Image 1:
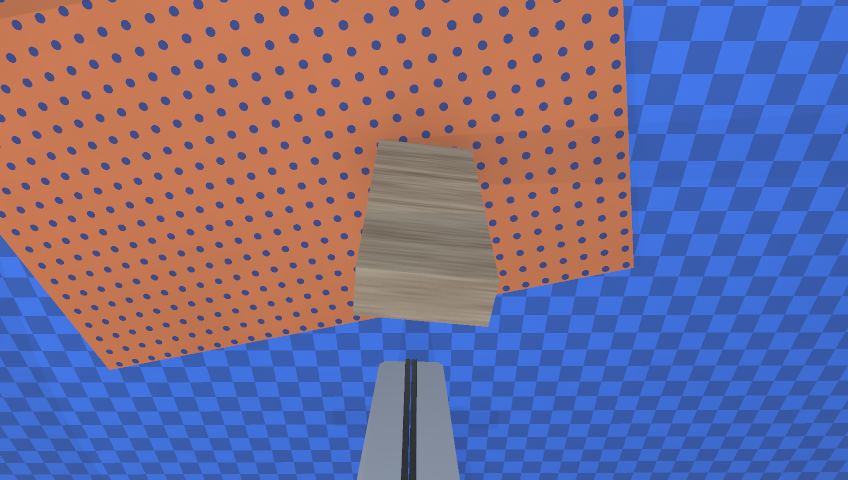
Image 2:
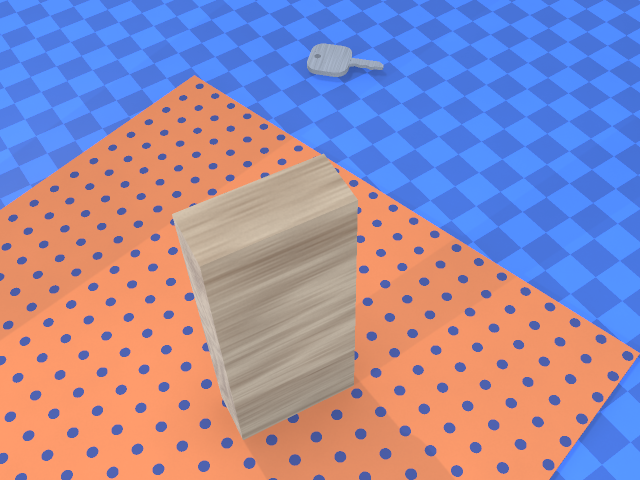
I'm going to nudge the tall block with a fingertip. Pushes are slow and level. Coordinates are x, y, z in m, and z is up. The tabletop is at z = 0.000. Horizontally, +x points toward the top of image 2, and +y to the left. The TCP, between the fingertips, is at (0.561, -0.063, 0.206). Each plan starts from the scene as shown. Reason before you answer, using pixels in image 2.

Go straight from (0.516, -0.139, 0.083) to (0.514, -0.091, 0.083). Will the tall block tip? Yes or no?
Center of mass: (278, 314)
Path: (407, 301) to (269, 308)
The push is 0.083 m up, and the edge of the base is 0.013 m past the center of mass.
Tipping takes table friction over about 0.2, and most tables have more.
Answer: Yes

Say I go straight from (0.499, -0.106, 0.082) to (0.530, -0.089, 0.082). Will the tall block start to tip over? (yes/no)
Center of mass: (278, 314)
Path: (313, 349) to (267, 273)
The push is 0.082 m up, and the edge of the base is 0.011 m past the center of mass.
Tipping takes table friction over about 0.1, and most tables have more.
Answer: yes
